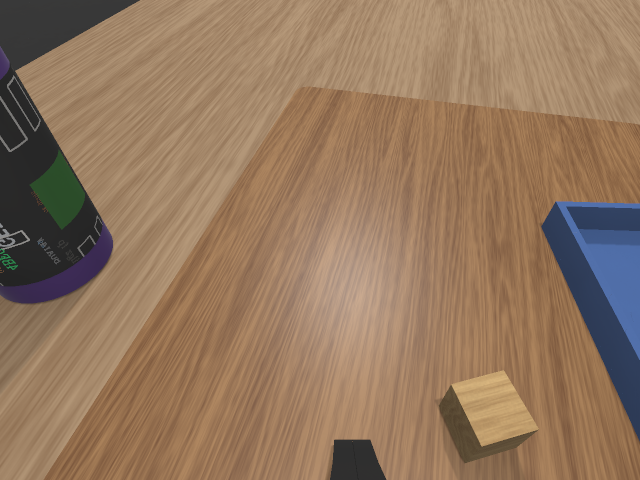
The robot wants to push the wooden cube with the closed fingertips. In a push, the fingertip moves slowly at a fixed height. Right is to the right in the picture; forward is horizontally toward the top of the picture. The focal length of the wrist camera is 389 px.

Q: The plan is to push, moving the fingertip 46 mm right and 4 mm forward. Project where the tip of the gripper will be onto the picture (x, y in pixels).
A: (473, 435)

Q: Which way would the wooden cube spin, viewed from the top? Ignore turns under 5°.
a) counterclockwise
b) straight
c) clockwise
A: a
